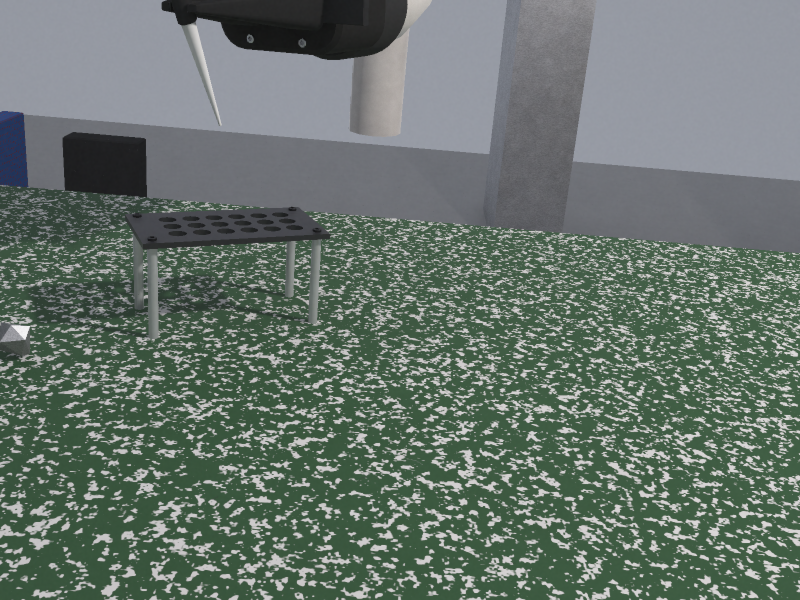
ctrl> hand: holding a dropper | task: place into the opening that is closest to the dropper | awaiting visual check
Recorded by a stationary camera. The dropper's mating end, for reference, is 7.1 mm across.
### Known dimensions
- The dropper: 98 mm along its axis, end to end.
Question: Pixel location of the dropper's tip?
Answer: [220, 125]
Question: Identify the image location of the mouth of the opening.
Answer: [219, 224]
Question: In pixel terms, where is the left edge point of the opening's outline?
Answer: [210, 224]
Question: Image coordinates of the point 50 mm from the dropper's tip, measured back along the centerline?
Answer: [189, 27]
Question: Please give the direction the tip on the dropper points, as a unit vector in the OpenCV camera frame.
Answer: [0.20, 0.85, 0.49]
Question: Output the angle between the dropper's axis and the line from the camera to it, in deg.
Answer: 74°
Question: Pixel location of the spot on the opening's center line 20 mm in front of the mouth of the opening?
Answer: [220, 187]
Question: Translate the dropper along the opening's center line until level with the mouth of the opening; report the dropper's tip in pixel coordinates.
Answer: [219, 224]
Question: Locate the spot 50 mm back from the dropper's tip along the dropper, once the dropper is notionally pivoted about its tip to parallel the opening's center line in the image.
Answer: [221, 23]
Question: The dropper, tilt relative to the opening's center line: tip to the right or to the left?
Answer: Right
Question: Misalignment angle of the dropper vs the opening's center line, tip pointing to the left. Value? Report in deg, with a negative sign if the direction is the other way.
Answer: -17
